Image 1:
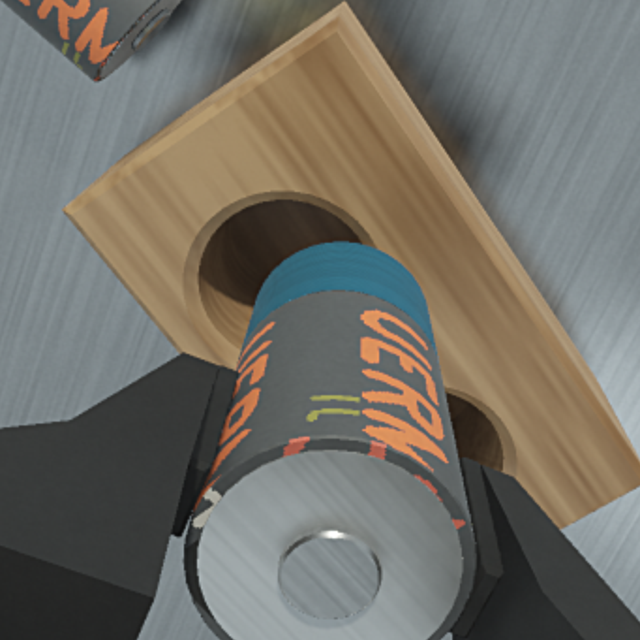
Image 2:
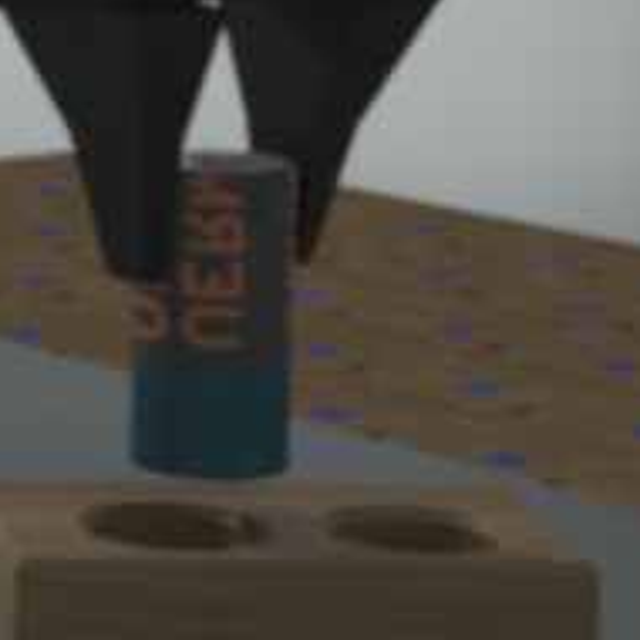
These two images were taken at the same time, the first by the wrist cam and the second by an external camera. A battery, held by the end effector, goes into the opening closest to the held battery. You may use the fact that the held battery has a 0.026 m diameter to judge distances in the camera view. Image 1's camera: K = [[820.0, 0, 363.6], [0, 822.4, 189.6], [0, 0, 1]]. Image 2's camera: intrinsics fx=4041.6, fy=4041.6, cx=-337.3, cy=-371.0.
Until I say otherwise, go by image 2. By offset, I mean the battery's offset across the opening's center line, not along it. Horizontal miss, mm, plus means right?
5 mm

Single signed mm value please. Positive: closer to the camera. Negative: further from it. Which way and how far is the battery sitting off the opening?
-8
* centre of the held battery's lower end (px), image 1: (341, 324)
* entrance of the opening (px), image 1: (284, 288)
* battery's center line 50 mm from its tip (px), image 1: (330, 567)
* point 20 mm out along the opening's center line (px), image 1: (270, 348)
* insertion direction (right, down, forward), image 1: [0.00, -0.28, 0.96]
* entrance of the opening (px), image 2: (174, 525)
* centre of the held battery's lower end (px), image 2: (208, 464)
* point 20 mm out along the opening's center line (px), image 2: (178, 403)
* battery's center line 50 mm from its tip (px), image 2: (216, 160)
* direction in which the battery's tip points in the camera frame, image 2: [-0.02, 1.00, 0.02]
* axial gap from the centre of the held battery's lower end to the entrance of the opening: 9 mm
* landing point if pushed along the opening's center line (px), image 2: (207, 516)
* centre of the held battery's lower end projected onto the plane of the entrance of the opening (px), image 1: (342, 300)
